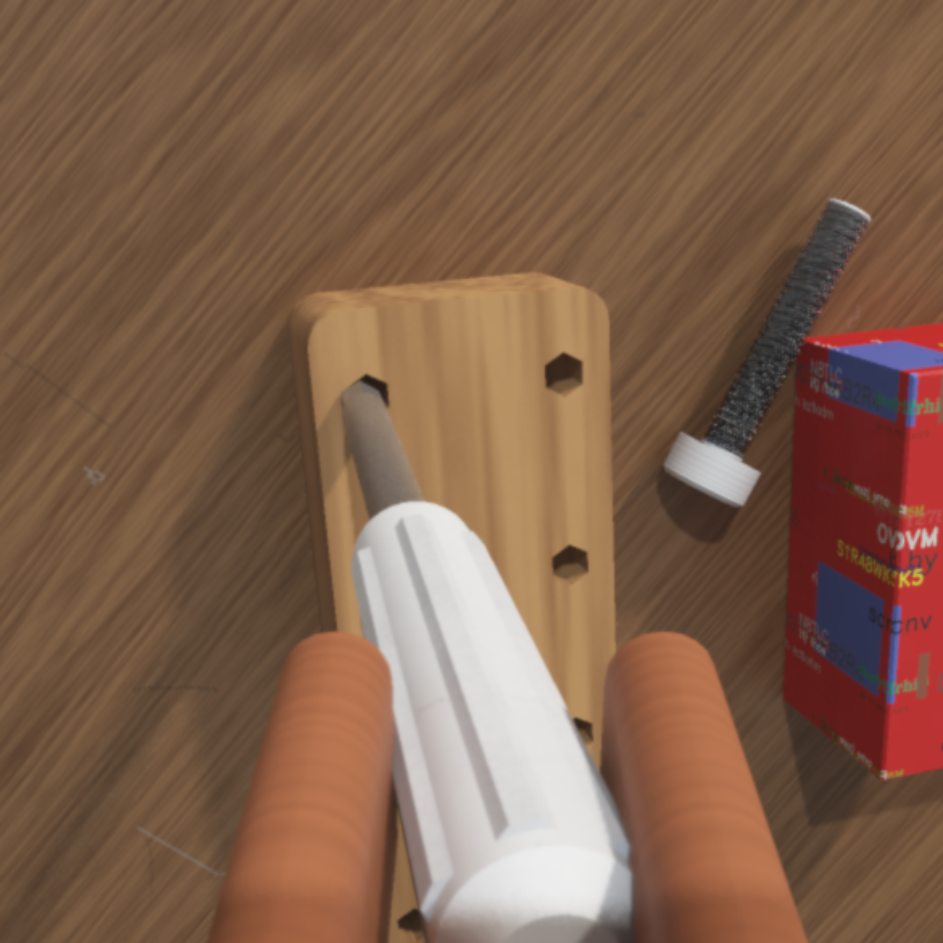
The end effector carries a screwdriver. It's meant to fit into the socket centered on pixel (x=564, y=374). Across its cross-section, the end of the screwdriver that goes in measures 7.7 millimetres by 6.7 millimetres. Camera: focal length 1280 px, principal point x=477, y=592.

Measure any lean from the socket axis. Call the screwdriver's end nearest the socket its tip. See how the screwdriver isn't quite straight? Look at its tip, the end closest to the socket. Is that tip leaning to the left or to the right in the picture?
Right
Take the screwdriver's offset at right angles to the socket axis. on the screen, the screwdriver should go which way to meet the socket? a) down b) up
b
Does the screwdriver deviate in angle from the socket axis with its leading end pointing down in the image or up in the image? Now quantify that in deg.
Up, 1°
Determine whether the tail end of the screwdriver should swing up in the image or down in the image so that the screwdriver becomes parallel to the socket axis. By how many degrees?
Up, 1°
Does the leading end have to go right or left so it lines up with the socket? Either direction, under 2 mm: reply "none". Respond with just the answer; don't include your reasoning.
Right
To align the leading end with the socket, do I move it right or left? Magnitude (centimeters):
Right, 3.85 cm
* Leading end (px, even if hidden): x=359, y=401
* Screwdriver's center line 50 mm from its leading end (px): x=386, y=480
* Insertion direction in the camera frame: [-0.27, -0.33, 0.90]
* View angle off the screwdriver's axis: 14°
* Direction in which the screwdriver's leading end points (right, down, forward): [-0.16, -0.36, 0.92]
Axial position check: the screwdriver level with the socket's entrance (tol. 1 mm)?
Yes
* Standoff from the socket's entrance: 0.05 cm
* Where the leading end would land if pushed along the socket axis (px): x=359, y=400
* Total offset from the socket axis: 3.86 cm
